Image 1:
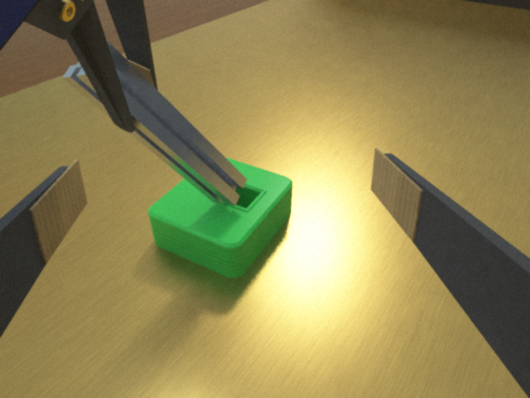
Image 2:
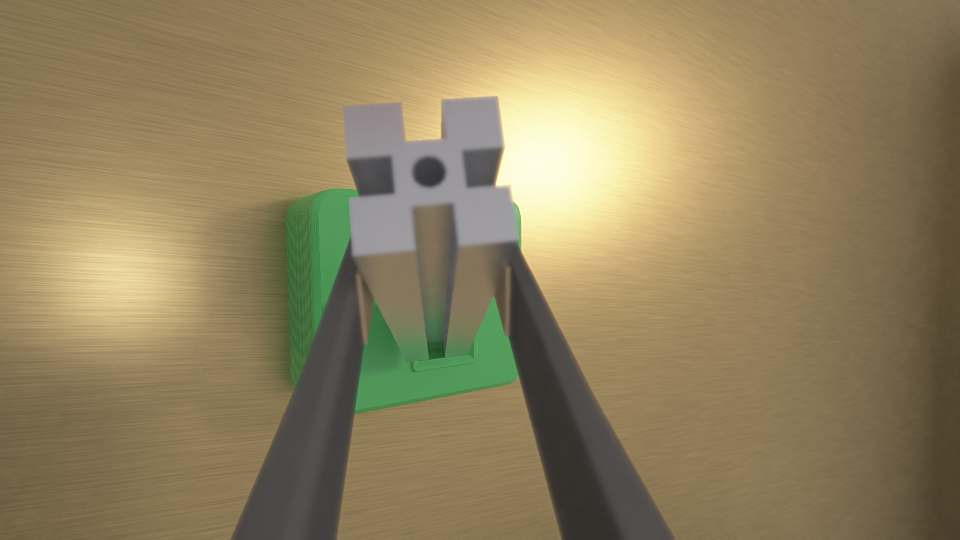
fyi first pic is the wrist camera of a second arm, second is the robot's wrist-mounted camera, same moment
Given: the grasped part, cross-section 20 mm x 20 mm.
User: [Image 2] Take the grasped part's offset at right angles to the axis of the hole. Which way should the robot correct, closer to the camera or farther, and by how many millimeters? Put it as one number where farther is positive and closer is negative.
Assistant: +10 mm
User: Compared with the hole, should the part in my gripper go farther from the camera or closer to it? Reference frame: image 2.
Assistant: It should go farther from the camera.
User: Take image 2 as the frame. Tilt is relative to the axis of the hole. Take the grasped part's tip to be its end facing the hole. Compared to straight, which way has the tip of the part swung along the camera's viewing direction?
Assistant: Away from the camera
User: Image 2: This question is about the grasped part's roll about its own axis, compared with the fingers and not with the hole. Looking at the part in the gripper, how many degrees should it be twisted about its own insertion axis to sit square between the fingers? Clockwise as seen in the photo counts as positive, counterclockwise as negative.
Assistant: 3°
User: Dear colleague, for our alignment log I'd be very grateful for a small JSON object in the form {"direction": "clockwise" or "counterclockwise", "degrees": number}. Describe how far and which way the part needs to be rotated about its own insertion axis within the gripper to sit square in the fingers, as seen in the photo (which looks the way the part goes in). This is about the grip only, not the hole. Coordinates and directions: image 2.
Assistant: {"direction": "clockwise", "degrees": 3}
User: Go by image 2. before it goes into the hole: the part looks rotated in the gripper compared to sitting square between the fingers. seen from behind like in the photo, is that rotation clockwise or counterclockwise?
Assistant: counterclockwise
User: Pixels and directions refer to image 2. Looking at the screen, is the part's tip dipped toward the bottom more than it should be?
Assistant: Yes
